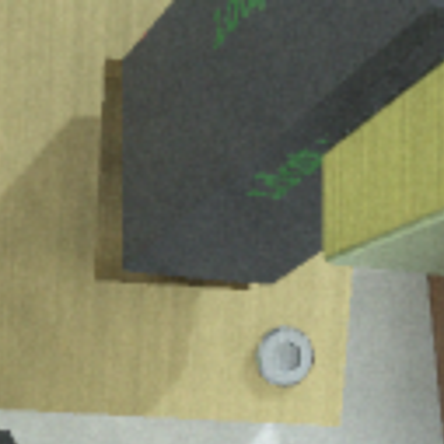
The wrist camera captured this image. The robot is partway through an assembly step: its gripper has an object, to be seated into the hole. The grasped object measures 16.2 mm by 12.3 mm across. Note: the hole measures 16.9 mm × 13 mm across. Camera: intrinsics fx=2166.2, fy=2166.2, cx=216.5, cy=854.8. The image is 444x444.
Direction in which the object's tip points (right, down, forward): [-0.34, 0.00, 0.94]
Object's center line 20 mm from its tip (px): (291, 89)
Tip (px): (196, 175)

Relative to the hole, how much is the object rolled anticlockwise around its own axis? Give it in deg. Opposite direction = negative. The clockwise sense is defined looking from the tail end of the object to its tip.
-1
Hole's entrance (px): (178, 176)
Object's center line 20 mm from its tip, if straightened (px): (262, 166)
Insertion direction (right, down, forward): [-0.24, -0.26, 0.93]

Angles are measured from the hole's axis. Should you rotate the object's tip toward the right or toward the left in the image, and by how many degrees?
Toward the right, 7°

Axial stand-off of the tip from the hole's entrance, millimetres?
Hard to tell from nearly end-on: about 0 to 11 mm. A look from the side would settle it.
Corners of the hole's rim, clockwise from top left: (104, 57), (264, 72), (250, 290), (93, 280)
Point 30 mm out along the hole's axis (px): (277, 164)

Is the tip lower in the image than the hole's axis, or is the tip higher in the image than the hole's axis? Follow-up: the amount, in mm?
0.0 mm

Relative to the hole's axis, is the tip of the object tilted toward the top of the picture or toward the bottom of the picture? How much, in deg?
15 degrees down

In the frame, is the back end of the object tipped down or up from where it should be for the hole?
up

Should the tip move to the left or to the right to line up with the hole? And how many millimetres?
0.2 mm left
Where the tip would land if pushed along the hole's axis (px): (181, 177)
